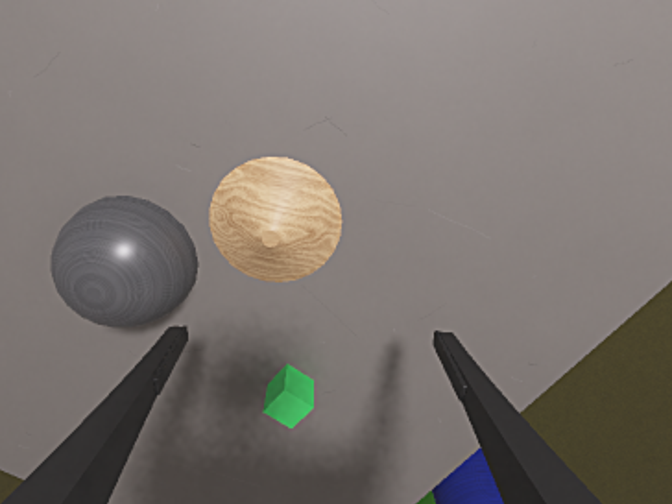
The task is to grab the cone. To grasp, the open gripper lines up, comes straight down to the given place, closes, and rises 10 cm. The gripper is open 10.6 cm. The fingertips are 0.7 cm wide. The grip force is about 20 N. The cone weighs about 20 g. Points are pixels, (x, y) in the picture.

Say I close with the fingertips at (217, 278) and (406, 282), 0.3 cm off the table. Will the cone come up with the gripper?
No
